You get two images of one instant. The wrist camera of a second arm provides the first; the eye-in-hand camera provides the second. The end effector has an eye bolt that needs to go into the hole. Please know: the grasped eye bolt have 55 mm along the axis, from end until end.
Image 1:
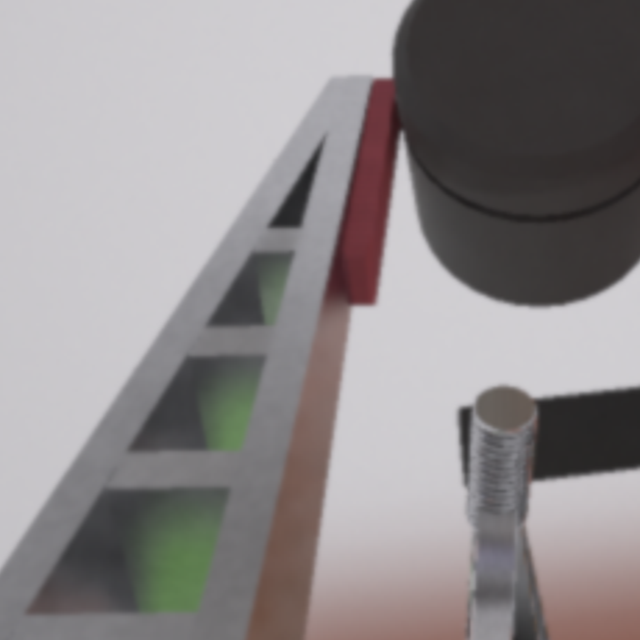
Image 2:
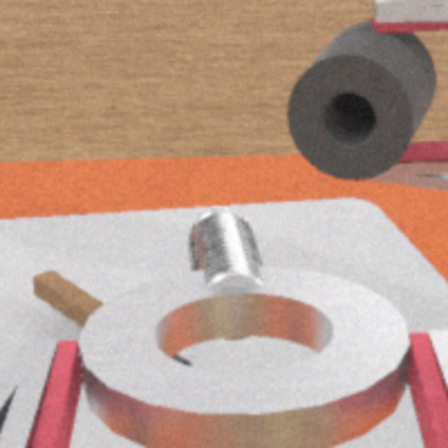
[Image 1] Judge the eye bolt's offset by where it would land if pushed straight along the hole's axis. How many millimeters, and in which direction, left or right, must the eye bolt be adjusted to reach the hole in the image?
6 mm, right
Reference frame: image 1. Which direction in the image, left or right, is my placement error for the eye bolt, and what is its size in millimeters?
Left, 6 mm
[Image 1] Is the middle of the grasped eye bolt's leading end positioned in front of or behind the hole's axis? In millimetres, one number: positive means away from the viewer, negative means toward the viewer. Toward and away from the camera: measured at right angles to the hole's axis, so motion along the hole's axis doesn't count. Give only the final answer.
3
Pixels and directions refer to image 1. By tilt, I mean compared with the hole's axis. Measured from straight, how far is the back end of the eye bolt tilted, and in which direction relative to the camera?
24°, toward the camera
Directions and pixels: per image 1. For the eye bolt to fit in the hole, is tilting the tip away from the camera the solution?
No
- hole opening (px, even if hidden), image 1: (539, 193)
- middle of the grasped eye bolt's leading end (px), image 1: (505, 407)
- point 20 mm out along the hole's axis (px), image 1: (541, 277)
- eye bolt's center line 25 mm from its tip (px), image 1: (496, 520)
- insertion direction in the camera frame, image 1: [0.00, -0.54, -0.84]
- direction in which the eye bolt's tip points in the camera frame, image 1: [0.08, -0.84, -0.54]
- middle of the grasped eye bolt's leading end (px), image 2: (220, 239)
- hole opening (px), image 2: (349, 119)
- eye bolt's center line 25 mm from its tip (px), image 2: (235, 312)
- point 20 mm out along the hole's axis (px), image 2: (322, 156)
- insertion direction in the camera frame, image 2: [0.32, -0.53, 0.79]
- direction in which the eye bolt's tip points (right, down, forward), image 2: [-0.10, -0.48, 0.87]
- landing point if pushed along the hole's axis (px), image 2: (338, 91)
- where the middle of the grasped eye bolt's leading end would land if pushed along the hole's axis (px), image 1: (486, 175)
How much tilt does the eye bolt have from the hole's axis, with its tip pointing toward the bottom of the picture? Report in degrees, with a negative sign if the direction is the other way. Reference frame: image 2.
5
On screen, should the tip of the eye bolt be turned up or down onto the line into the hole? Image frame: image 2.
up
